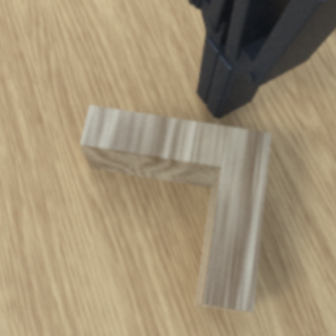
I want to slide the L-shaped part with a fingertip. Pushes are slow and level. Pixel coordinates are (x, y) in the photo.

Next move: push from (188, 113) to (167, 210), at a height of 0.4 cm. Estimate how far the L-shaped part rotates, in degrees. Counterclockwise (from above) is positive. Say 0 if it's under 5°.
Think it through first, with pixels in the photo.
In the photo, it goes mostly down.
The center of mass is at (196, 187). Projected to the push's height, it's at (193, 194).
The push's line passes left of the center of mass.
Pushing down, left of the center of mass, turns it counterclockwise.
Answer: 35
